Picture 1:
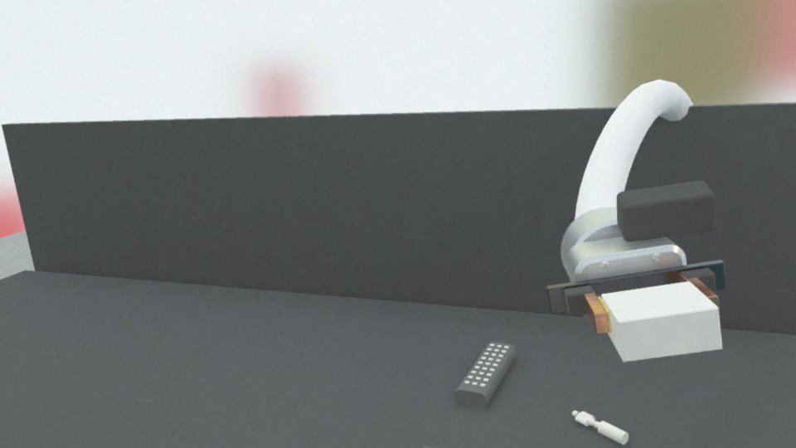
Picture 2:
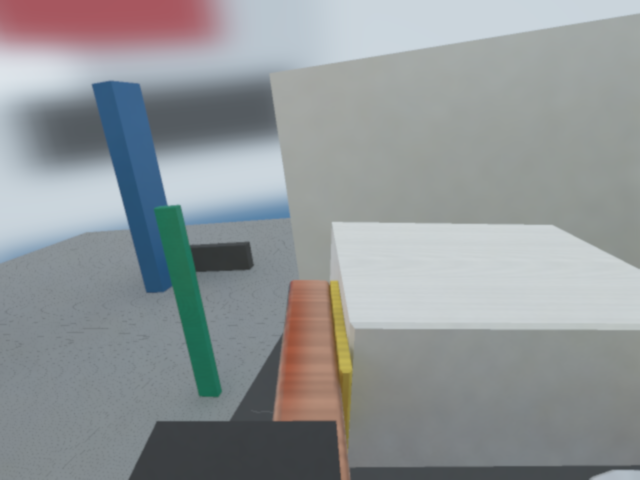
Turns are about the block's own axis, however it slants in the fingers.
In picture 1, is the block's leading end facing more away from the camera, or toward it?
Toward
